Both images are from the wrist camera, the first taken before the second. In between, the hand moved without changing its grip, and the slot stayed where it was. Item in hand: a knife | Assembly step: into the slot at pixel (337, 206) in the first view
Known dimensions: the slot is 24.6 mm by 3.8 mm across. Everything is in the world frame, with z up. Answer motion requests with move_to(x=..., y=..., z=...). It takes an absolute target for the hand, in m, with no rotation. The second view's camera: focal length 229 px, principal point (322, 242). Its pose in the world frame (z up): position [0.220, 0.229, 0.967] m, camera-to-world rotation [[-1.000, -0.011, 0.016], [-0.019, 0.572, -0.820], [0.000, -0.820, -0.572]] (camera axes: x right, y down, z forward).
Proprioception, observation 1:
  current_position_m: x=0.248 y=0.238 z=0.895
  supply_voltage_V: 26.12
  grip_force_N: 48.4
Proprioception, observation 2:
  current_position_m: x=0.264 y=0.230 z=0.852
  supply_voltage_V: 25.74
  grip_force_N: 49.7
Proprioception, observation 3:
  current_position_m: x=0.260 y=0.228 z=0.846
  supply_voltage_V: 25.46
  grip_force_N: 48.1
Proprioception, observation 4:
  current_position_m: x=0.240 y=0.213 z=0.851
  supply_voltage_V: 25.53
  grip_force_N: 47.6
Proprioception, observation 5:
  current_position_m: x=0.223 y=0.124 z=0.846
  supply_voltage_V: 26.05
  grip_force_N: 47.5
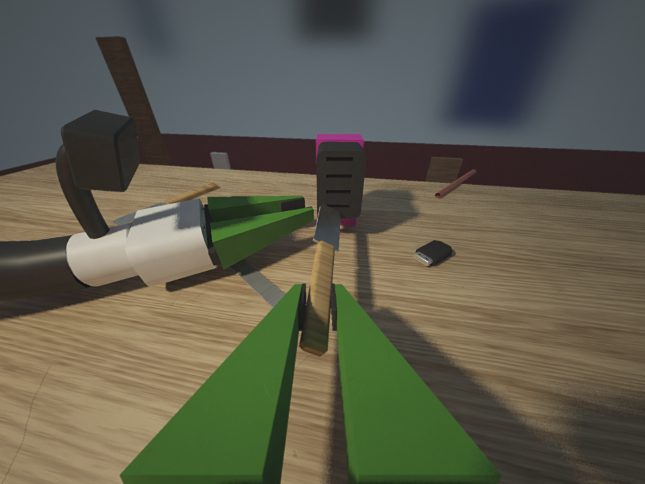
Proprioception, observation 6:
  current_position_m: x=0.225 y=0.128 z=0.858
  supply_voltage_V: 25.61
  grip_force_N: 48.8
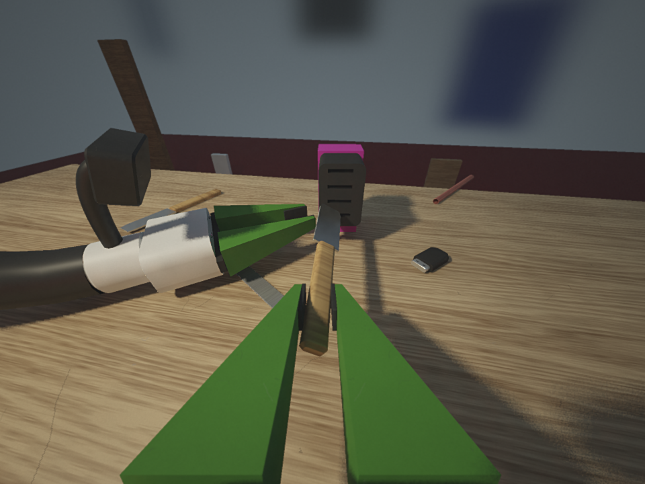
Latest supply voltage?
25.61 V
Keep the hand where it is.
move_to(x=0.225, y=0.128, z=0.858)
